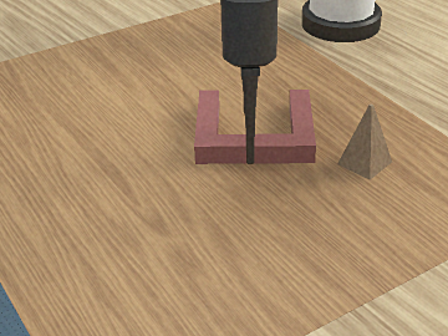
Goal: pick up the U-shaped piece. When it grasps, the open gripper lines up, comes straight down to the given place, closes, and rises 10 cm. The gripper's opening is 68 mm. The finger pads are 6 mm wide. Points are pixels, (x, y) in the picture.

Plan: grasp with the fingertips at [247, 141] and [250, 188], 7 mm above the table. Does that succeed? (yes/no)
yes
